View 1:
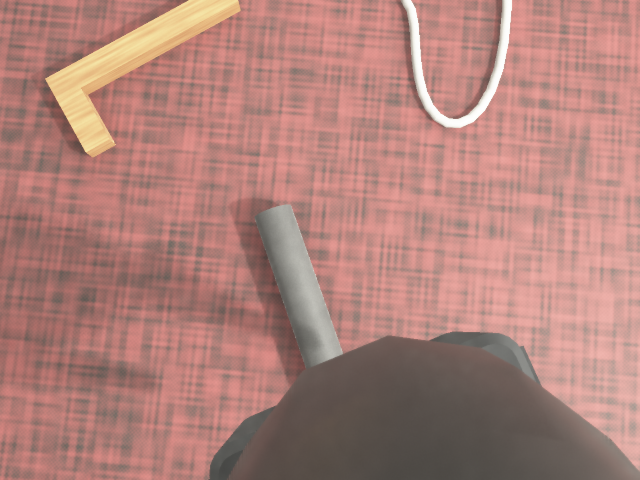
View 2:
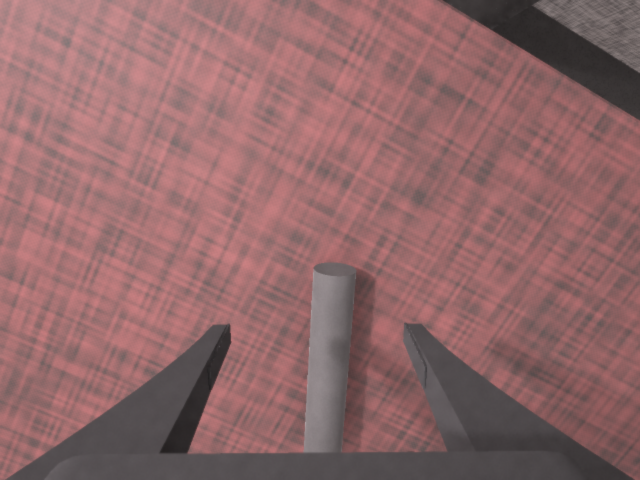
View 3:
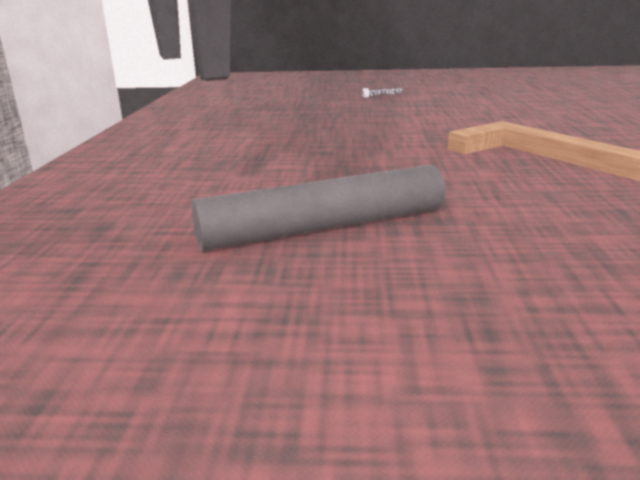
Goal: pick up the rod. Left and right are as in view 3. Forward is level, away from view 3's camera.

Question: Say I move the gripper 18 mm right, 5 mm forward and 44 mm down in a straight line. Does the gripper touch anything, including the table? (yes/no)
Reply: no
